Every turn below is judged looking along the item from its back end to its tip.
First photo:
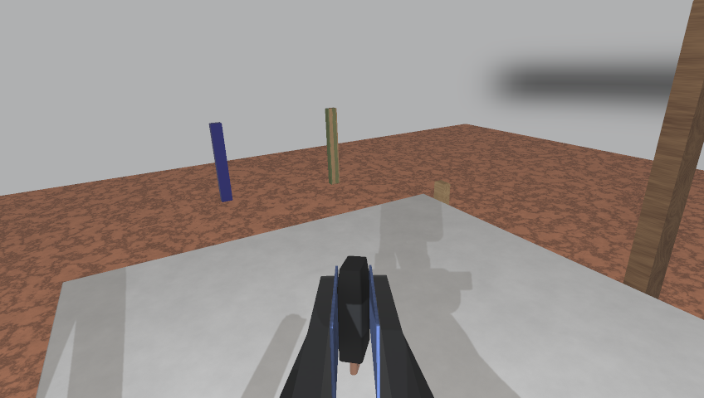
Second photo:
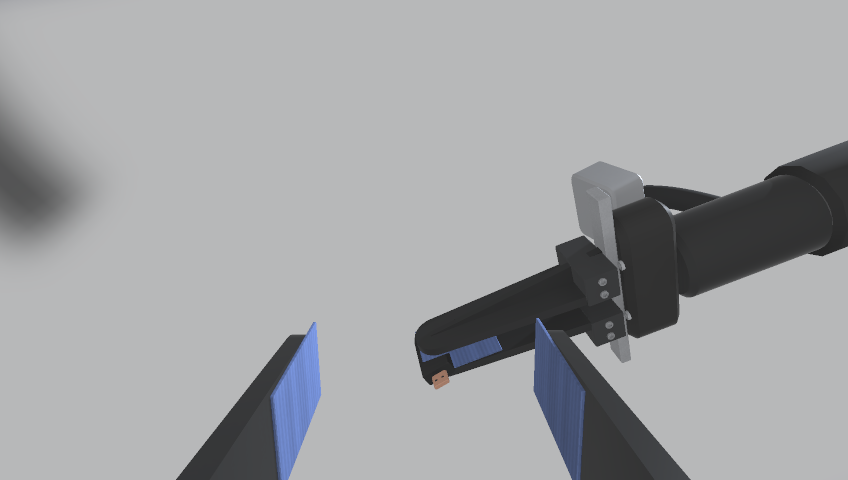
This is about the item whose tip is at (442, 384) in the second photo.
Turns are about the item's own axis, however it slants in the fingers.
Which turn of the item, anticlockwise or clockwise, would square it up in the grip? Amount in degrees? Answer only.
anticlockwise, 12.6 degrees

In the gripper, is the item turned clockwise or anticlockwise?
clockwise
